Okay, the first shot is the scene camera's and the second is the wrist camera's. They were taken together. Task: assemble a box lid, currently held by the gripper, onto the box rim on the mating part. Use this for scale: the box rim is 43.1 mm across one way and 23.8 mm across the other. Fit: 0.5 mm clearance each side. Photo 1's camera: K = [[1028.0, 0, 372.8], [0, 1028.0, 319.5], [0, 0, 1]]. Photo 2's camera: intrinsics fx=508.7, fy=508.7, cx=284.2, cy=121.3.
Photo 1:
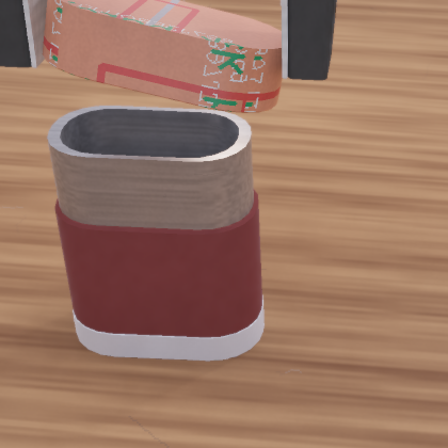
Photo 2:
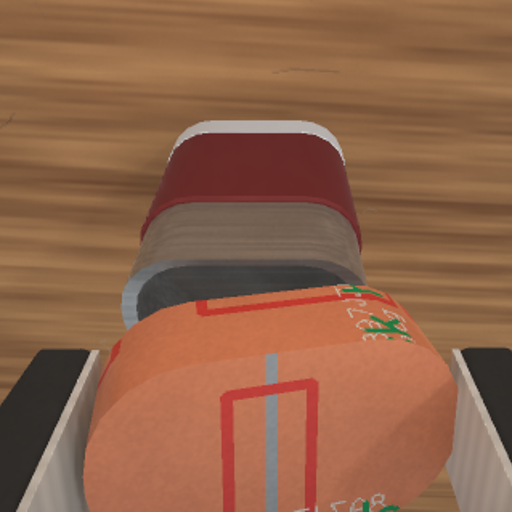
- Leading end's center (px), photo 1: (163, 77)
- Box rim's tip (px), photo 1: (150, 132)
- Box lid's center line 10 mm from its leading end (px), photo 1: (170, 29)
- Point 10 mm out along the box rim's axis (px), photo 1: (145, 89)
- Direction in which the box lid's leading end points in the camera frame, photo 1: [-0.23, 0.87, 0.44]
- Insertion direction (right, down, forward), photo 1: [-0.03, 0.79, 0.61]
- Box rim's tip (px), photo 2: (246, 313)
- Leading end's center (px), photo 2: (267, 377)
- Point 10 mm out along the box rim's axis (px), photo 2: (243, 362)
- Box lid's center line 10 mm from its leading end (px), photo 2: (280, 431)
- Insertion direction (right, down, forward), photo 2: [-0.01, -0.41, 0.91]
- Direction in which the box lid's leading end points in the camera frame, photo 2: [-0.21, -0.23, 0.95]
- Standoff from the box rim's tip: 12.9 mm
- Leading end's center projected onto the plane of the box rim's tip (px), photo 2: (268, 313)
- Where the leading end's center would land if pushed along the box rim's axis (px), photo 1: (168, 133)
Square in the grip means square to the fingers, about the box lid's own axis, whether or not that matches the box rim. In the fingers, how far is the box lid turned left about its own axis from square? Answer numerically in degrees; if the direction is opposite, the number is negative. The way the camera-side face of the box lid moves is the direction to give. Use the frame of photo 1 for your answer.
-0.1
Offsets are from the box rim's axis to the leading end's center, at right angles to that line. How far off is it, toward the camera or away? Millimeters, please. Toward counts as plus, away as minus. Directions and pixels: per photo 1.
+0.8 mm
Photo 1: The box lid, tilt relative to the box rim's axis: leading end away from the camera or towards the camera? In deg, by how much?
Towards, 8.2°
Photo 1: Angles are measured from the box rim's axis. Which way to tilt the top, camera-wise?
Toward the camera.
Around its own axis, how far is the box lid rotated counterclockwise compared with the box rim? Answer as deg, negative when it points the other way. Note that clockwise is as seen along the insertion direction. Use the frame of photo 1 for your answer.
-1.0
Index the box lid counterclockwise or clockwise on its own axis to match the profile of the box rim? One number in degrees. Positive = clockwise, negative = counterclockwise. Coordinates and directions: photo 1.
-1.0
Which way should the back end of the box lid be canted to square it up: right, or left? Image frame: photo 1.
It should be canted left.
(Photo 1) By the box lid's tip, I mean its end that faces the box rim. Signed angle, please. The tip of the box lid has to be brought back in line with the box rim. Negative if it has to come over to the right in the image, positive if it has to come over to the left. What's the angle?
-13.5°
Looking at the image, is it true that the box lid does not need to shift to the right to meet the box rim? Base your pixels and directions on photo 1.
Yes
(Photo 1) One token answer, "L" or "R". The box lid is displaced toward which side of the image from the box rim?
R
